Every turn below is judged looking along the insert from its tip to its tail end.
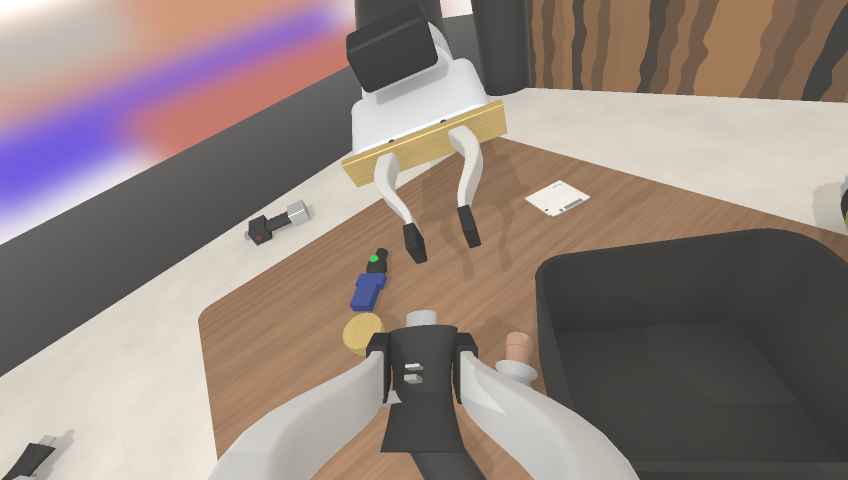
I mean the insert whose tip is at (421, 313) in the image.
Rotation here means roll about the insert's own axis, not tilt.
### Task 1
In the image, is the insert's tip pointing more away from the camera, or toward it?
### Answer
Away
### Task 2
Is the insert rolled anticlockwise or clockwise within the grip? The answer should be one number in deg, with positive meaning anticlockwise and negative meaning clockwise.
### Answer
-19
